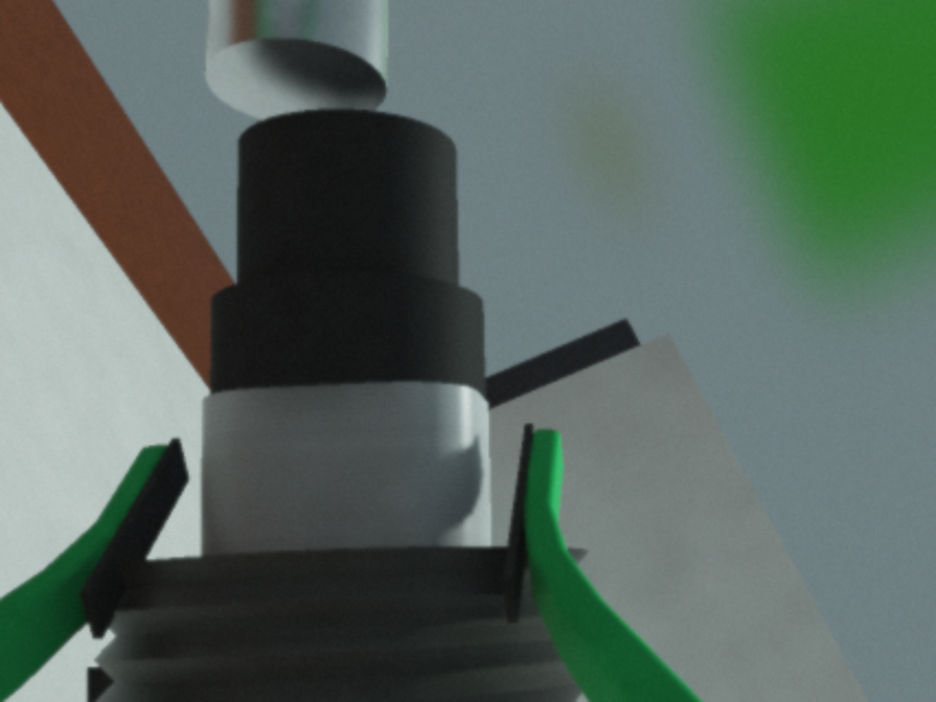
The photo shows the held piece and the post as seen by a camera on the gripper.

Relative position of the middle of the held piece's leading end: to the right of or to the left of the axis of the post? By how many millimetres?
right, 6.6 mm
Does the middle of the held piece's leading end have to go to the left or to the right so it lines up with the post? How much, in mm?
left, 6.6 mm
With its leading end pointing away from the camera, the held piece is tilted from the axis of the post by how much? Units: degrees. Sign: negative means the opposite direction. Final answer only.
-7
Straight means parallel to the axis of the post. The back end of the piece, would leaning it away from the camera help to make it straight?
No
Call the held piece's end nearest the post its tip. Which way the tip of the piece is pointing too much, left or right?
It points too much to the left.
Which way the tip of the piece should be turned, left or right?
It should be turned to the right.
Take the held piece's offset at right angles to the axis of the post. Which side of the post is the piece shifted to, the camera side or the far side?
The far side, 2.3 mm.
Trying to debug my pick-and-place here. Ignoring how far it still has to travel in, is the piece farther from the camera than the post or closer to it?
Farther
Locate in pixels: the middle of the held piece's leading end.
(348, 147)
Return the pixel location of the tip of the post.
(297, 84)
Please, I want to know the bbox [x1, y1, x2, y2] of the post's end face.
[205, 37, 386, 125]
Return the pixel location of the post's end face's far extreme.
(297, 125)
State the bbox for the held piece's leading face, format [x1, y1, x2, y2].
[238, 107, 456, 181]
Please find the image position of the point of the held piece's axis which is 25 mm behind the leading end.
(350, 337)
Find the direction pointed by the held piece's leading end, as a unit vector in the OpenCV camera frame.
[-0.04, -0.99, 0.16]
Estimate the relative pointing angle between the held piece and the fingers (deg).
52 deg
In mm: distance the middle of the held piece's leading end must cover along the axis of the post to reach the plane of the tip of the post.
7.1 mm
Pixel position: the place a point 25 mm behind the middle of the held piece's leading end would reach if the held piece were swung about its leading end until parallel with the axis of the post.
(344, 331)
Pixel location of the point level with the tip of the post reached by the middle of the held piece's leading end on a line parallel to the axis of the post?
(350, 97)
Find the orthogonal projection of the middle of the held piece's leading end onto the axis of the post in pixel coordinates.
(295, 135)
